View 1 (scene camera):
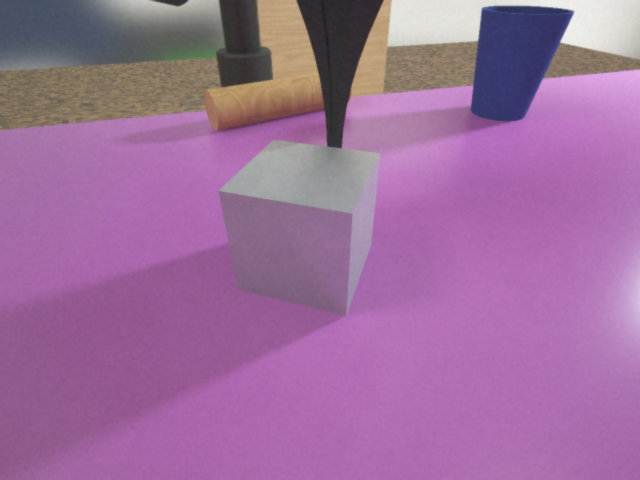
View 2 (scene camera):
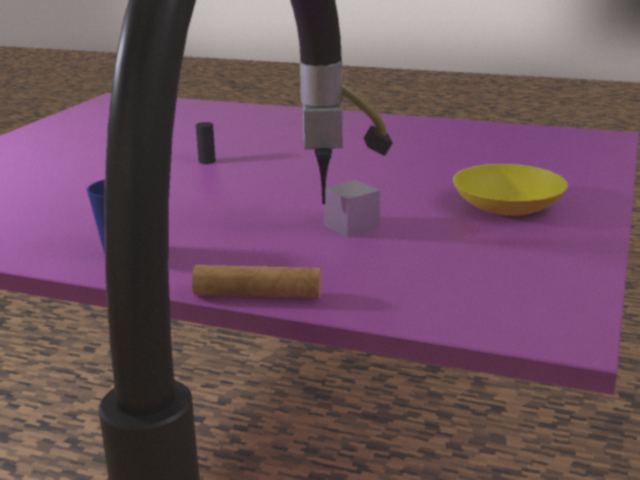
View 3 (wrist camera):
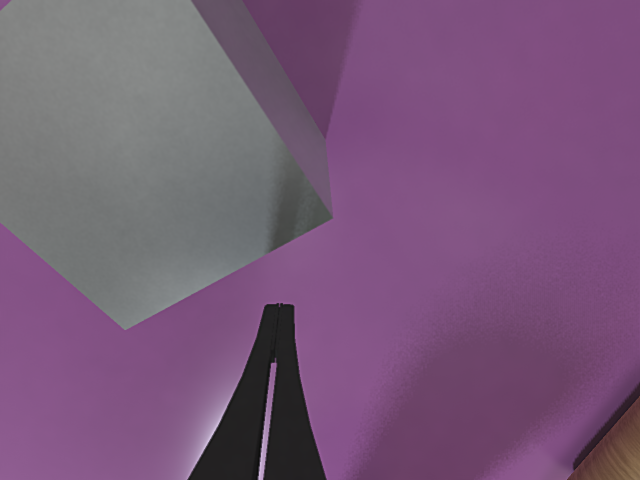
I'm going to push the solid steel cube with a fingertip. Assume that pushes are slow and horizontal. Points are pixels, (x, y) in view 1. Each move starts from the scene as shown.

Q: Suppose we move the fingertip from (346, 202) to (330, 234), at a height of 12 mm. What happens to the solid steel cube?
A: It slides, and turns clockwise by about 20° (seen from above).

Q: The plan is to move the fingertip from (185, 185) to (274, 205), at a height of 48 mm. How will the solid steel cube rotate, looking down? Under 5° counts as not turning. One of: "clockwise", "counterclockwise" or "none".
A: counterclockwise

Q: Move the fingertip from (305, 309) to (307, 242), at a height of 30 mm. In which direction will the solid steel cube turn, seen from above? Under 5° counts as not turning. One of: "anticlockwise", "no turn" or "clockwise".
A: no turn

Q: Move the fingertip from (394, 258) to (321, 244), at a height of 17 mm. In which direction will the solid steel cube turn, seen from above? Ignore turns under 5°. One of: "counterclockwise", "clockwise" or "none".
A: none

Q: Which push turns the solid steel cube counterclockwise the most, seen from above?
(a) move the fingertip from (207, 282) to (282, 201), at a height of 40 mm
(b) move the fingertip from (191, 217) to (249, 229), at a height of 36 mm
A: (b)

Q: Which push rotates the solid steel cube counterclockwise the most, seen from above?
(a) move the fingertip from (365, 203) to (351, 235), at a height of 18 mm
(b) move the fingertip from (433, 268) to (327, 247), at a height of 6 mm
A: (b)
